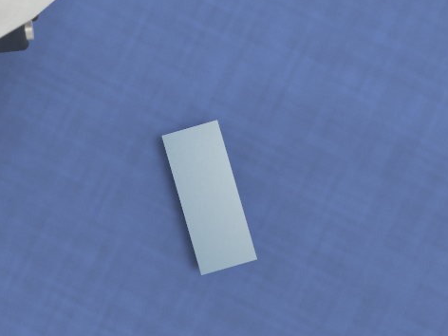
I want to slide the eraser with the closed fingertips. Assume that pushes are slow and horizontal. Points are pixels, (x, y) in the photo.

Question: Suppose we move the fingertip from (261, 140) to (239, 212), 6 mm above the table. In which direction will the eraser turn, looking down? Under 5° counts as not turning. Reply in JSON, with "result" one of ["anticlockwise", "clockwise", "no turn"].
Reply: {"result": "clockwise"}
